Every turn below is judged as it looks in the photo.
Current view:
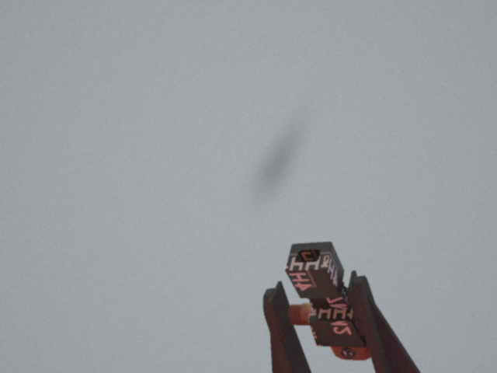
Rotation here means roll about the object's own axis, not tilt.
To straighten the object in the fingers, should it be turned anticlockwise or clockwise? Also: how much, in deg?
7 degrees anticlockwise

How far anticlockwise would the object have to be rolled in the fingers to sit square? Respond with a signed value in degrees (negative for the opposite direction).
7
